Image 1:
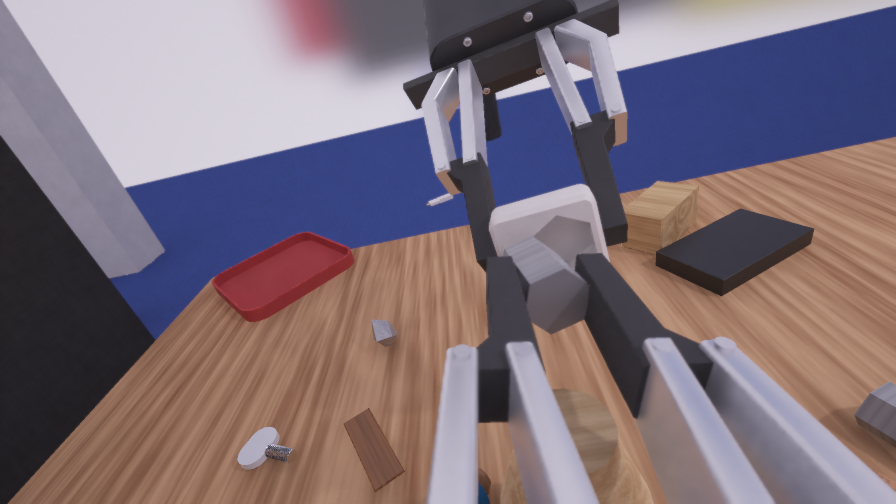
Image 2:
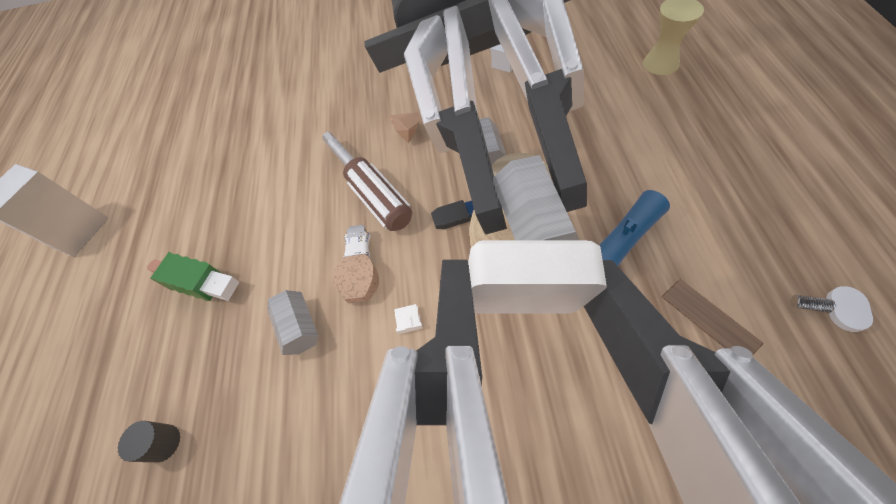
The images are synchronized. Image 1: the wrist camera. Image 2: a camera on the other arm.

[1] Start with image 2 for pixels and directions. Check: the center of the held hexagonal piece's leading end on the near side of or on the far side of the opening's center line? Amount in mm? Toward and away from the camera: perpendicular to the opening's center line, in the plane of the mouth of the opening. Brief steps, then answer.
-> Image 2: leading end at [551, 247], opening at [510, 258]
Image 1: leading end at [527, 264], opening at [564, 244]
Let g be the gap along the axis, d the offset away from image 2's camera, and s the offset to the right in image 2
s ≈ 15.5 mm
In image 2 it looks 3.2 mm out along the axis: 0.93 g - 0.36 d + 0.02 s = 3.2
In image 1 it looks 4.6 mm out along the axis: 0.41 g + 0.89 d - 0.18 s = 4.6
Solving: g = 5.4 mm, d = 5.8 mm
Final answer: far side, 5.8 mm
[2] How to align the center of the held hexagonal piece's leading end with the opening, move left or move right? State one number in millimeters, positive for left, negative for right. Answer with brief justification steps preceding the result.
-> Leading end at [551, 247], opening at [510, 258]
Gap along the axis ≈ 5.3 mm
Pushed straight in, it lands at [552, 260]
Its miss has a component of 41.8 px right
Scale that way ≈ 2.7 px/mm
Offset = 41.8 / 2.7 = 15.5 mm
Final answer: +15.5
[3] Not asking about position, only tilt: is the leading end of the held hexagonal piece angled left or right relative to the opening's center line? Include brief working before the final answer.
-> Leading end at [551, 247]
30 mm back along its center line: [523, 183]
If it were straight, that would be at [543, 181]
The difference has a component of 21.0 px left
At about 2.48 px/mm, that's 21.0 / 2.48 = 8.5 mm
Its tail end leans asin(8.5 / 30) = 16° that way, so its leading end points right
Final answer: right
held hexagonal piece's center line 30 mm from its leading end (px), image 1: [552, 295]
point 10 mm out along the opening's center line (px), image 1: [566, 255]
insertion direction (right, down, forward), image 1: [0.16, -0.42, 0.89]
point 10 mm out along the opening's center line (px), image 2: [508, 234]
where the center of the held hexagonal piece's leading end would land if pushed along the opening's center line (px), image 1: [526, 258]
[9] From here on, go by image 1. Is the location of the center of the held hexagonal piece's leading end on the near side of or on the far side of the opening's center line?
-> far side
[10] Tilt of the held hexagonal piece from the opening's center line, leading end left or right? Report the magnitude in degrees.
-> left, 17°
